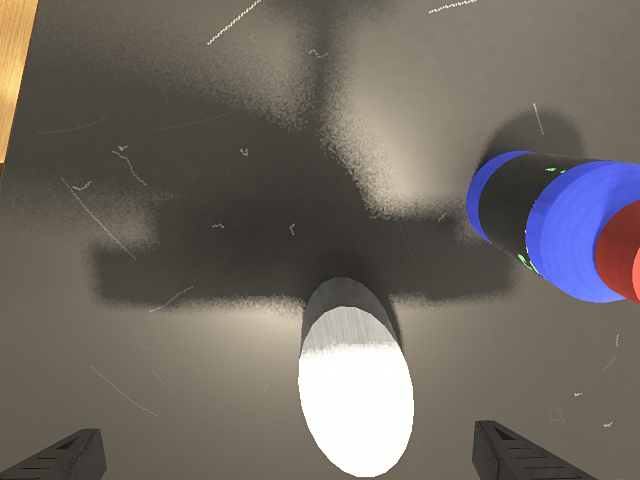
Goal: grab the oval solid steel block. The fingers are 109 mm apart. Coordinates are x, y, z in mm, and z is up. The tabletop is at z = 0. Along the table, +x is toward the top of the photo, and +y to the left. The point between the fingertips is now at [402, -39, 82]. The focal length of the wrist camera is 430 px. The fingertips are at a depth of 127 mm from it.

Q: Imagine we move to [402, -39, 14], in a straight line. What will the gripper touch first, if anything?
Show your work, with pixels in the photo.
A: Path of the gripper's tip: [288, 444] to [298, 336]
Height above the table: 82 mm to 14 mm
Nothing is in the way.
Answer: Nothing

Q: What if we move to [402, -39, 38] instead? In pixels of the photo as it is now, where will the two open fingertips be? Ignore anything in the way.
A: [157, 367] and [433, 362]

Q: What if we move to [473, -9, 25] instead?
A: [72, 184] and [358, 178]

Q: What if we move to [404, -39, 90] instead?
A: [88, 467] and [484, 458]
